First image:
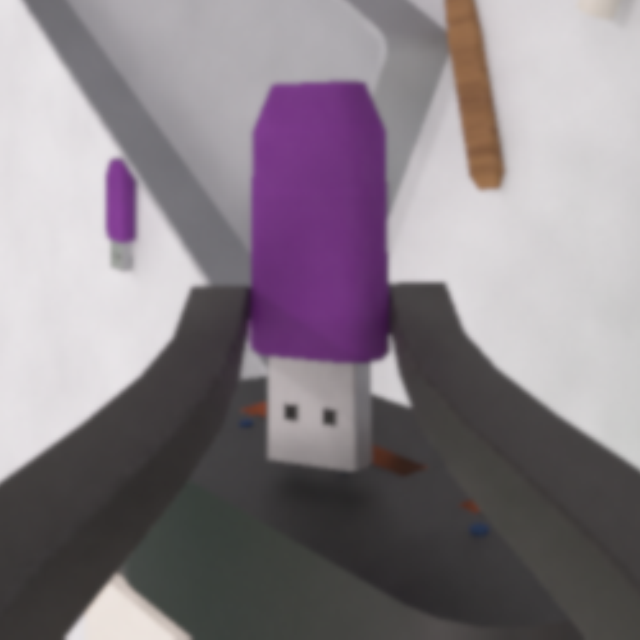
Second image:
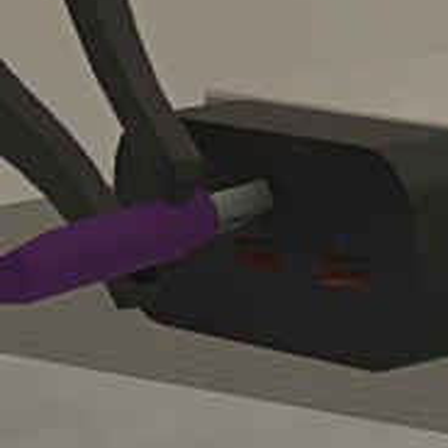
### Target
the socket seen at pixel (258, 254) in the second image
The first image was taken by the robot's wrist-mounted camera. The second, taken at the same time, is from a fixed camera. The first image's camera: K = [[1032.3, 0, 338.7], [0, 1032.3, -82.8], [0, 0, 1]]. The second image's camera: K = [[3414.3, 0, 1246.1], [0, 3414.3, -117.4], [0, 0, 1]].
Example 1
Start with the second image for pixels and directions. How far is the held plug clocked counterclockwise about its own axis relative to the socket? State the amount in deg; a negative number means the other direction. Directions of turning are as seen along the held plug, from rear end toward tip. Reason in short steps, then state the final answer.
Across its tip, its midline runs from [245, 190] to [256, 216]
Matched to the socket, that would run from [249, 189] to [252, 217]
So it's rolled about 25° counterclockwise
So: 25

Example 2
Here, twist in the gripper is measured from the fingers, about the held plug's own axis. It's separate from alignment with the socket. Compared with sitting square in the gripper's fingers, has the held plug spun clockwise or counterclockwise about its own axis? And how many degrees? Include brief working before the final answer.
Across its tip, its midline runs from [245, 190] to [256, 216]
Square in the fingers, that would run from [242, 194] to [259, 213]
So it's rolled about 29° clockwise
So: 29° clockwise

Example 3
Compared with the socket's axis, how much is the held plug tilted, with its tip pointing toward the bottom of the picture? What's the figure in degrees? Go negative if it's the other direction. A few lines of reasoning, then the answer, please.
Tip at [251, 203]
30 mm back along its center line: [88, 252]
If it were straight, that would be at [81, 234]
The difference has a component of 19.2 px toward the bottom of the picture
At about 6.62 px/mm, that's 19.2 / 6.62 = 2.9 mm
Its rear end leans asin(2.9 / 30) = 6° that way, so its tip points toward the top of the picture
So: -6

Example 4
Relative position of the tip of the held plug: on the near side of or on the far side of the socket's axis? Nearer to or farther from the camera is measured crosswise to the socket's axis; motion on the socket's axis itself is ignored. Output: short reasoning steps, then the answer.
The second image: tip at [251, 203], socket at [258, 254]
The first image: tip at [319, 462], socket at [380, 458]
Let g be the gap along the axis, d the offset away from the second image's camera, and s the offset downward in the second image
s ≈ -8.1 mm
In the second image it looks -0.2 mm out along the axis: 0.83 g + 0.56 d = -0.2
In the first image it looks -0.1 mm out along the axis: 0.94 g - 0.21 d + 0.27 s = -0.1
Solving: g = 1.6 mm, d = -2.7 mm
So: Near side

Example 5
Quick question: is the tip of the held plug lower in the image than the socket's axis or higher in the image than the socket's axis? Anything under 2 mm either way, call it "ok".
Higher

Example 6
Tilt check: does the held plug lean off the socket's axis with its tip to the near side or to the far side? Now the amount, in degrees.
1° to the far side
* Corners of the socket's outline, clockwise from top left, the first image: [333, 451], [363, 440], [429, 467], [398, 479]
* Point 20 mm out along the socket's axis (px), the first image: [371, 290]
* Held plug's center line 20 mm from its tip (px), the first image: [318, 285]
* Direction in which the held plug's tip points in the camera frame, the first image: [0.01, 0.97, -0.22]
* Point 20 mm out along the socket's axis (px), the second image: [147, 275]
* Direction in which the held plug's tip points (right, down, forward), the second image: [0.59, -0.17, 0.79]
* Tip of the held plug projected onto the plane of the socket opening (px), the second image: [259, 202]
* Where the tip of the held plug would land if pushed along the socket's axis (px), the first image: [320, 476]
